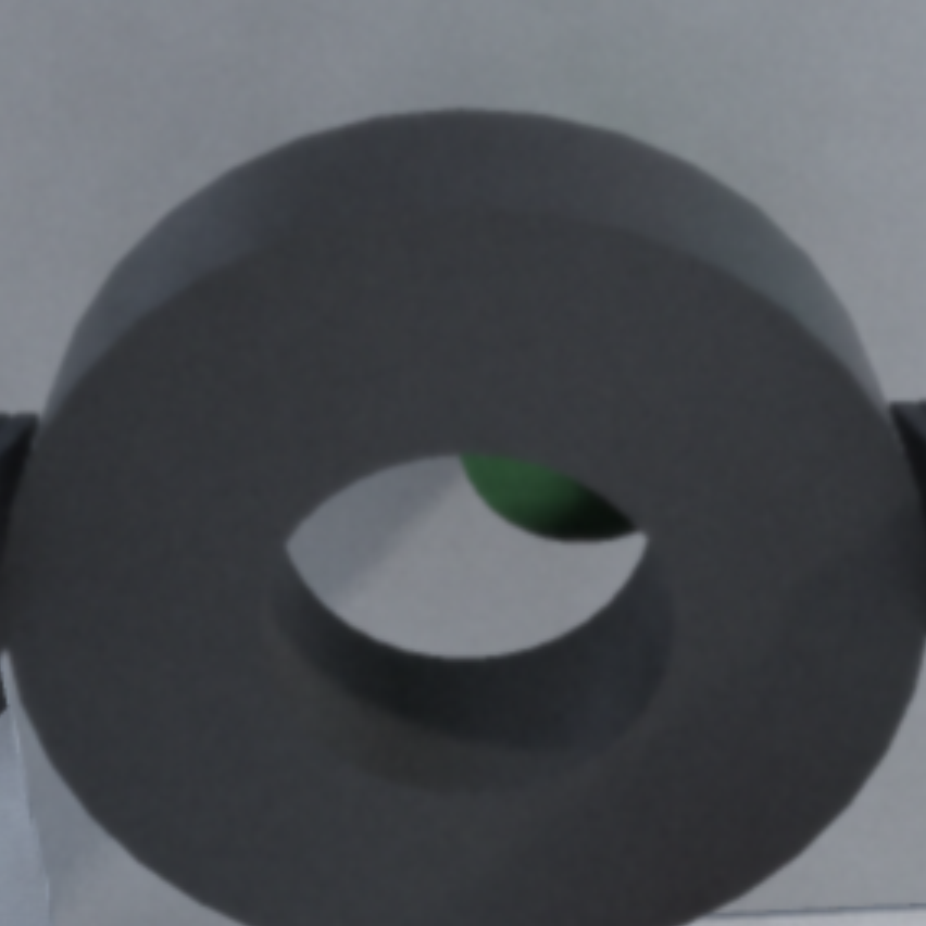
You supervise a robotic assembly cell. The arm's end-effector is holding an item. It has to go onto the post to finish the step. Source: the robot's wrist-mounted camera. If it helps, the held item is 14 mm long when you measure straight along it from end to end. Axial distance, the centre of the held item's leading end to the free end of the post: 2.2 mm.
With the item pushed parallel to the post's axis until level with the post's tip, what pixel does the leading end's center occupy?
(465, 487)

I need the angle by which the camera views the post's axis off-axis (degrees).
29.3 deg

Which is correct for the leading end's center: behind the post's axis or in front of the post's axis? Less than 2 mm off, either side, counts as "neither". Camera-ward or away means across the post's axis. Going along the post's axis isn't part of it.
Behind

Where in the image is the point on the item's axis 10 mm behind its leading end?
(466, 593)

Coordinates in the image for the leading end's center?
(465, 504)

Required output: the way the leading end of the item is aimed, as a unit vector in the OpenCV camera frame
[-0.01, -0.52, 0.86]

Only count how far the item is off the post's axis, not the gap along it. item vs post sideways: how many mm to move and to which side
8.0 mm, right

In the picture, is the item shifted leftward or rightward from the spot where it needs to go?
It's shifted leftward.

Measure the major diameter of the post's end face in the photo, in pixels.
257 px

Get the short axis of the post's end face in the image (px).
223 px

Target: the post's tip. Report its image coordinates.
(586, 434)

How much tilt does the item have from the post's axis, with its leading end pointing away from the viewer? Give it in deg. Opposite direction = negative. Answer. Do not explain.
-1.2
